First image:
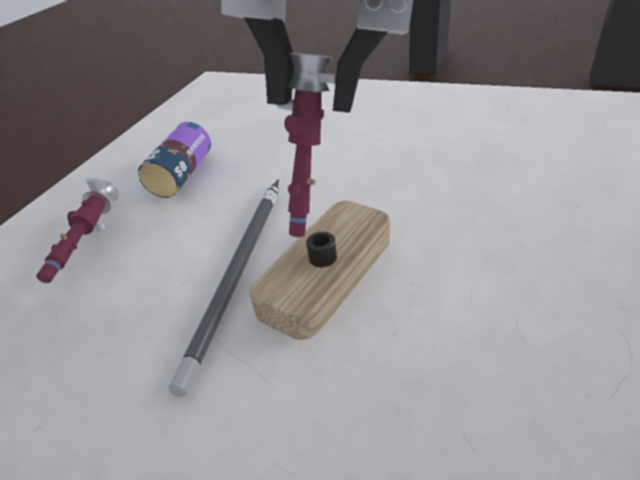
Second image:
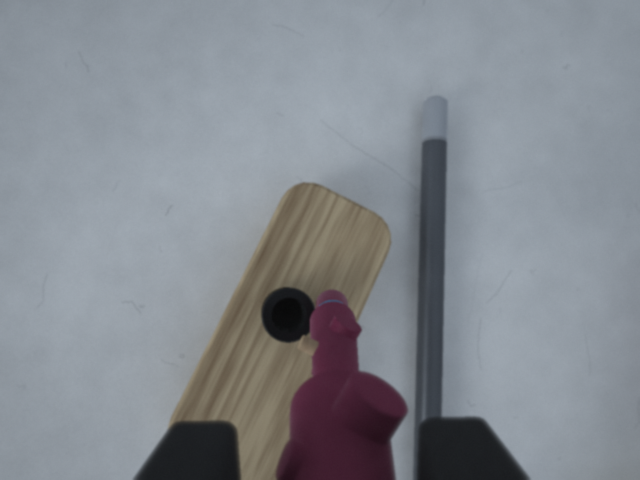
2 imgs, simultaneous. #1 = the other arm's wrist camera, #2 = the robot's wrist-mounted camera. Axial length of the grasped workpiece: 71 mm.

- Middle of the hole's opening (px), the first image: [320, 240]
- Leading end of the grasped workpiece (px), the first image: [296, 234]
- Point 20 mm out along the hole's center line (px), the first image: [315, 203]
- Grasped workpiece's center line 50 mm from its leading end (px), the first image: [306, 114]
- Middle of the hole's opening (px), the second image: [289, 315]
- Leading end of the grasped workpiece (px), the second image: [331, 304]
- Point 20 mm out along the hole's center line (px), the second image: [296, 322]
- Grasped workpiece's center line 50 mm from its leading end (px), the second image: [342, 474]
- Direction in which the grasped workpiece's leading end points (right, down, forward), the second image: [0.01, -0.22, 0.97]
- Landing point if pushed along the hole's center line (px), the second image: [327, 303]
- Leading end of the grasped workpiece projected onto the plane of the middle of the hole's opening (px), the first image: [298, 243]

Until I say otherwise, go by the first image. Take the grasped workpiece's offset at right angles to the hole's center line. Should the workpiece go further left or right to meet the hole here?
right

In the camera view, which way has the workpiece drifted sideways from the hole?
To the left

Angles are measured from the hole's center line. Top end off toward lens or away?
away

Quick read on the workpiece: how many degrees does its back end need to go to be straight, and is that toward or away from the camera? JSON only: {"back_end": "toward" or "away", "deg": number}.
{"back_end": "toward", "deg": 16}

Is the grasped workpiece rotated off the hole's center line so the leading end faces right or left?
Left

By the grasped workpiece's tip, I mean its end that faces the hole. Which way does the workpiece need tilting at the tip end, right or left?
Right

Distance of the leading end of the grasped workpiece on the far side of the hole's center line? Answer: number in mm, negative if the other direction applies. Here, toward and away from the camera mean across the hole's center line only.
0

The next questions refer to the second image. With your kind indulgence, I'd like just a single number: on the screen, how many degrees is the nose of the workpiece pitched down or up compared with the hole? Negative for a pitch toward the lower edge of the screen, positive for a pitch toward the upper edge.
+19°

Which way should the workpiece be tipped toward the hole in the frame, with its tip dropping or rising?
dropping
